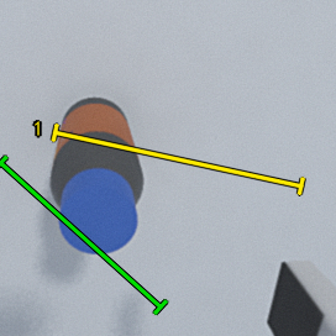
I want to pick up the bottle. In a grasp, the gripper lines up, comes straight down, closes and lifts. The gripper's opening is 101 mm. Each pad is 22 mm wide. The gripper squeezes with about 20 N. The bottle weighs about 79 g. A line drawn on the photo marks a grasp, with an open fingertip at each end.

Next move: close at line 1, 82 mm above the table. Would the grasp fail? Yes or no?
Yes
